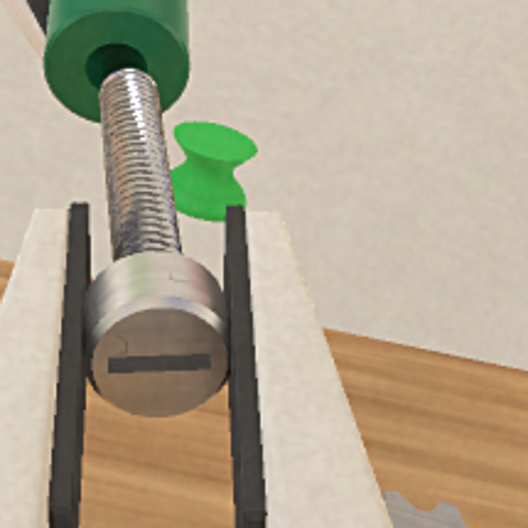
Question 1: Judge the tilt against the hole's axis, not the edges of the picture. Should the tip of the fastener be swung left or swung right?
It should be swung right.
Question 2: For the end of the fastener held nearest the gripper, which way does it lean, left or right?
right
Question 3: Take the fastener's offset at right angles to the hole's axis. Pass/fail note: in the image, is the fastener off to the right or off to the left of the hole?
Off to the right
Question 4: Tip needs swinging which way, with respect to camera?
Toward the camera.
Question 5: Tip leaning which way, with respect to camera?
Away from the camera.
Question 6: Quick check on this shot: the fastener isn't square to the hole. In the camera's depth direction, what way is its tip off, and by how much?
Away from the camera, 6°
